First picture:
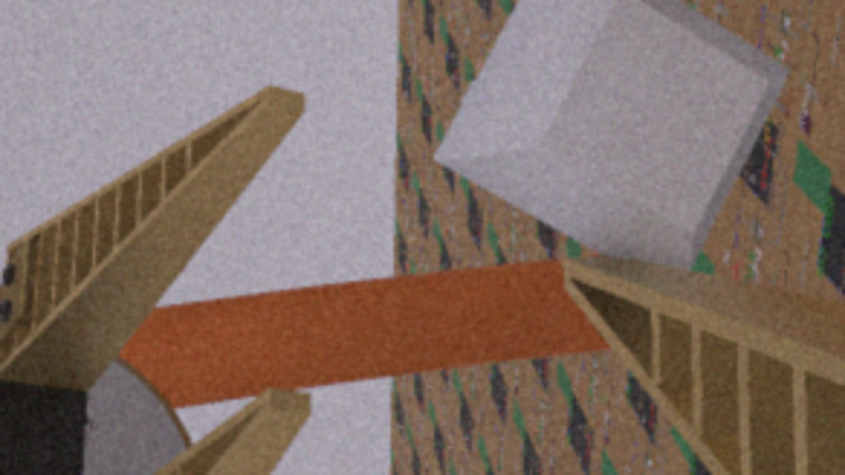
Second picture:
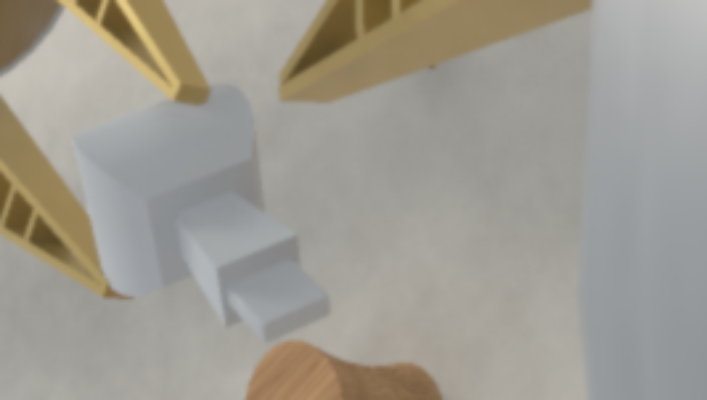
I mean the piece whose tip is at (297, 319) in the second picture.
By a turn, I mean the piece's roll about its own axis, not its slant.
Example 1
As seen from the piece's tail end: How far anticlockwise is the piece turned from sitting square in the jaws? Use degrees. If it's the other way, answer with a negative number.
-31

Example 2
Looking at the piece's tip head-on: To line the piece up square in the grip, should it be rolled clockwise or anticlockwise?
Clockwise

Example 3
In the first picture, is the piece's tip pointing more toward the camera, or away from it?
Away

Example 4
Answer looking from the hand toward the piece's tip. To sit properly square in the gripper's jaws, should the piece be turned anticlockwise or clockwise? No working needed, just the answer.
Anticlockwise

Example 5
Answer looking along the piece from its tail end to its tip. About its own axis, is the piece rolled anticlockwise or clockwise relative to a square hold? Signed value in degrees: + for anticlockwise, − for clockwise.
-31
